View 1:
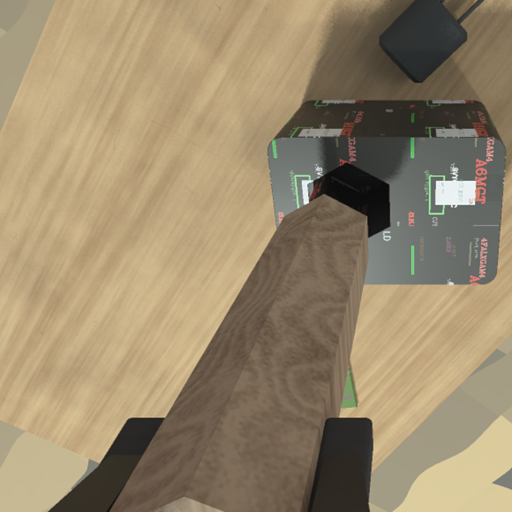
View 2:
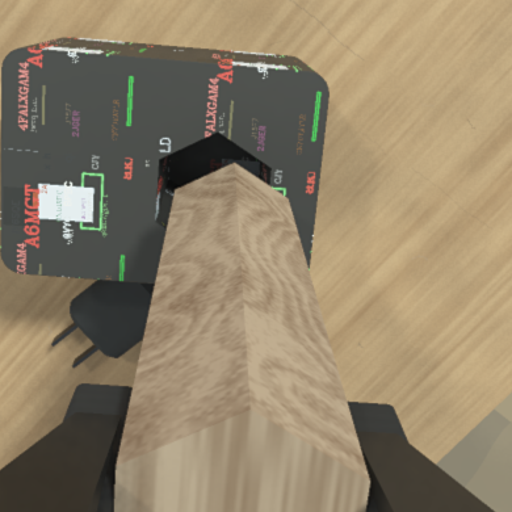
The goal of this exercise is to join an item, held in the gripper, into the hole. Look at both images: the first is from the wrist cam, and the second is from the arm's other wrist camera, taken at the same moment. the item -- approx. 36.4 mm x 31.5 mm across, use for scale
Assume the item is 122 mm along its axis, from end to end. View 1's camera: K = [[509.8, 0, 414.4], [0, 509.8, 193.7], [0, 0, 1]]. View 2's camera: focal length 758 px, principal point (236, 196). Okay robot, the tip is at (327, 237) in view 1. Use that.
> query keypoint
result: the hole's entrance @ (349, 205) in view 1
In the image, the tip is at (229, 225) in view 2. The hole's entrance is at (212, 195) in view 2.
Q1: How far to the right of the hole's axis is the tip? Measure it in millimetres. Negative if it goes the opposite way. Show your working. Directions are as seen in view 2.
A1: Tip at (229, 225), hole at (212, 195)
Gap along the axis ≈ 30.1 mm
Pushed straight in, it lands at (228, 198)
Its miss has a component of 15.6 px to the right
Scale that way ≈ 3.13 px/mm
Offset = 15.6 / 3.13 = 5.0 mm
Answer: 5.0

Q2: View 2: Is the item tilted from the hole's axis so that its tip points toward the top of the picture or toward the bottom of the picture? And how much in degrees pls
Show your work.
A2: Tip at (229, 225)
50 mm back along its center line: (231, 298)
If it were straight, that would be at (230, 291)
The difference has a component of 7.1 px toward the bottom of the picture
At about 4.29 px/mm, that's 7.1 / 4.29 = 1.7 mm
Its rear end leans asin(1.7 / 50) = 2° that way, so its tip points toward the top of the picture
Answer: up, 2°

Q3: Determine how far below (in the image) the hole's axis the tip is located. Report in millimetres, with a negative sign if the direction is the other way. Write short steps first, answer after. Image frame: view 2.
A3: Tip at (229, 225), hole at (212, 195)
Gap along the axis ≈ 30.1 mm
Pushed straight in, it lands at (228, 198)
Its miss has a component of 2.9 px toward the bottom of the picture
Scale that way ≈ 3.03 px/mm
Offset = 2.9 / 3.03 = 1.0 mm
Answer: 1.0

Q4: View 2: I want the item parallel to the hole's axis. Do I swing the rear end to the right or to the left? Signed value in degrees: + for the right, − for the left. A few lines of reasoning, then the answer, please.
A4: Tip at (229, 225)
50 mm back along its center line: (231, 298)
If it were straight, that would be at (230, 291)
The difference has a component of 0.6 px to the right
At about 4.59 px/mm, that's 0.6 / 4.59 = 0.1 mm
Its rear end leans asin(0.1 / 50) = 0° that way
Answer: 0
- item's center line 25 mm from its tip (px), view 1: (315, 270)
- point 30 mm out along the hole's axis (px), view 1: (340, 238)
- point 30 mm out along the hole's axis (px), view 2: (211, 222)
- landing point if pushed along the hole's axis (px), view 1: (338, 204)

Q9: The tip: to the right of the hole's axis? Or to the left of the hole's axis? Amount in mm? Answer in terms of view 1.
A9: left, 5.0 mm

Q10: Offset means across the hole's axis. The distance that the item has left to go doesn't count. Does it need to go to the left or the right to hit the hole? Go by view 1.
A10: right

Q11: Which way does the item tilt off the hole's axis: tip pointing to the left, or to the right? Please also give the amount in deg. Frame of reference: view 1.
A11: right, 1°

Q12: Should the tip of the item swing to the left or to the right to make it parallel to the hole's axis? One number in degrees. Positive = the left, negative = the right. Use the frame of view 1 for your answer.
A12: 1
